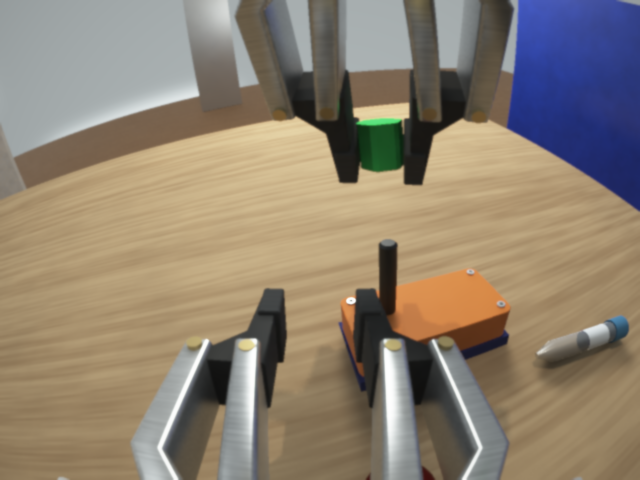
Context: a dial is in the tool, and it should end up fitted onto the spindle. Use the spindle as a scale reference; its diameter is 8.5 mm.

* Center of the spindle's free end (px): (388, 242)
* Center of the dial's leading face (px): (383, 166)
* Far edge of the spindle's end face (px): (388, 238)
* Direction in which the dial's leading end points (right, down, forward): [0.13, 0.88, 0.45]
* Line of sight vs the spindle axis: 60 degrees
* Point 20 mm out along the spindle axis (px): (387, 200)
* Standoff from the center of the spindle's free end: 35.7 mm
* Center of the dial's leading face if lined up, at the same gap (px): (386, 163)
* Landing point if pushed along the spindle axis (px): (384, 246)
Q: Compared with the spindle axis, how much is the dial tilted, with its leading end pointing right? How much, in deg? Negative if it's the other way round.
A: +2
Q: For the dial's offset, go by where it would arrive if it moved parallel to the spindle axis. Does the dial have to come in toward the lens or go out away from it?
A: out
